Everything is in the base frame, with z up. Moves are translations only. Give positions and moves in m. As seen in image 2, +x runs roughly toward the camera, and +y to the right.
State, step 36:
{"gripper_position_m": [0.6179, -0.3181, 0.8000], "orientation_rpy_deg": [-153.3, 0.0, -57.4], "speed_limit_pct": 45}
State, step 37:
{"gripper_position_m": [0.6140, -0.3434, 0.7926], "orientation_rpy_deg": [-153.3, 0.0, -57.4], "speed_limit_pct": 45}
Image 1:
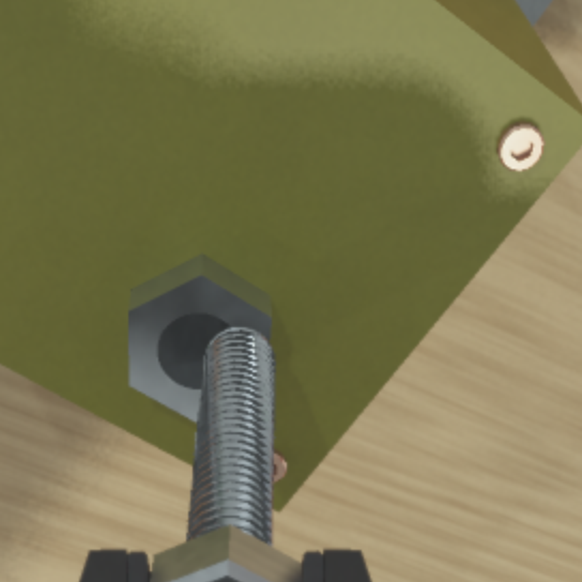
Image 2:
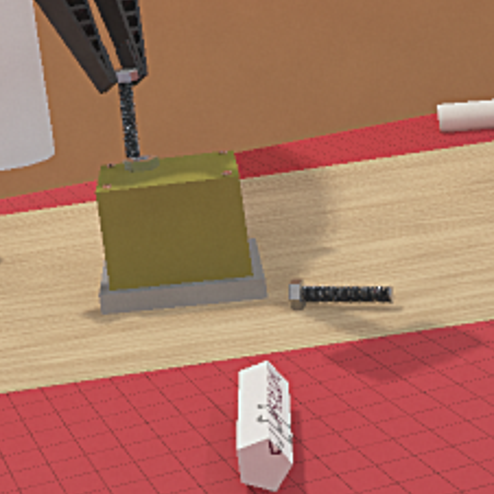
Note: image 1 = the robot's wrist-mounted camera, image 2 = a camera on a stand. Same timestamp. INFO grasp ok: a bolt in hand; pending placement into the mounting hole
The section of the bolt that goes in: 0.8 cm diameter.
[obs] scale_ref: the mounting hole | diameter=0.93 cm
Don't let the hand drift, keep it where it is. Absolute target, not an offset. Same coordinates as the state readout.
[0.6140, -0.3434, 0.7926]
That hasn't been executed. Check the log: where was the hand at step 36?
[0.6179, -0.3181, 0.8000]
